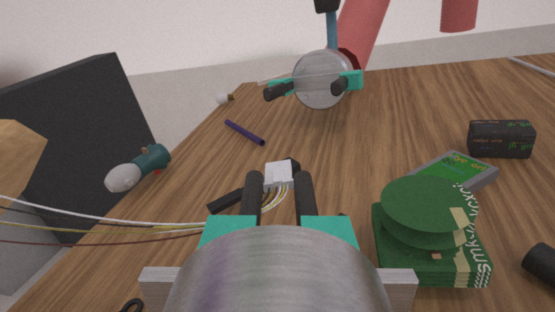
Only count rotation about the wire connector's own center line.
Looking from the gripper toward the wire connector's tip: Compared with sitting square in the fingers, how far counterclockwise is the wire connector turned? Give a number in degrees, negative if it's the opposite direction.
11
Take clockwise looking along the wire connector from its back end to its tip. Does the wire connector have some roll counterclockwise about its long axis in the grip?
yes
